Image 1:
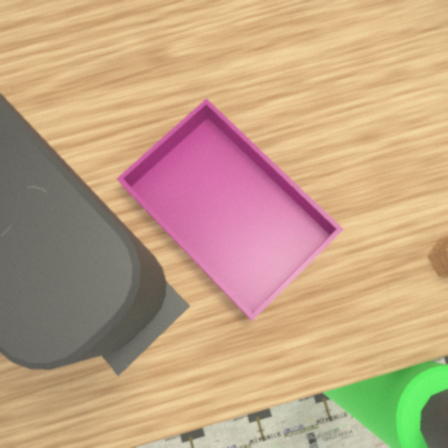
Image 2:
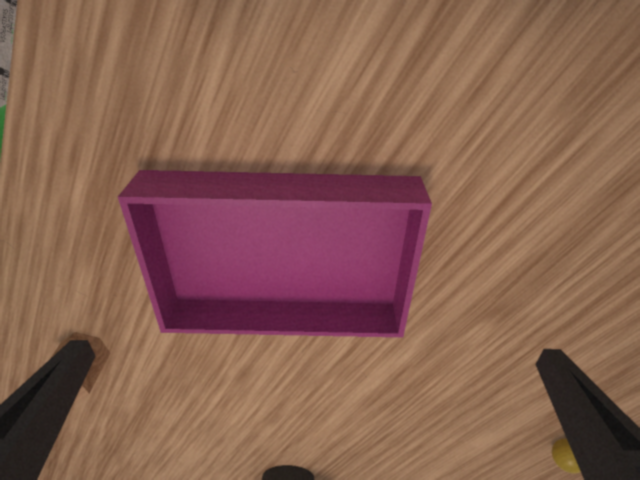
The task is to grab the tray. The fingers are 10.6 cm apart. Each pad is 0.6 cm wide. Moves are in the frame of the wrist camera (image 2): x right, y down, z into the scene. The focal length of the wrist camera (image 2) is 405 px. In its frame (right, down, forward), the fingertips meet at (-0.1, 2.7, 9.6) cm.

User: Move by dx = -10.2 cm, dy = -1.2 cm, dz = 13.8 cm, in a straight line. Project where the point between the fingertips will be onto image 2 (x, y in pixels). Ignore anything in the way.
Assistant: (141, 265)

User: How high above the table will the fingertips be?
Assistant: 3.8 cm

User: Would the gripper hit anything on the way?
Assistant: No.

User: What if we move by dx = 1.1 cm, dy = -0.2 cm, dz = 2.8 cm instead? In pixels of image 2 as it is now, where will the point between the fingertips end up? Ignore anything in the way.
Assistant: (353, 320)
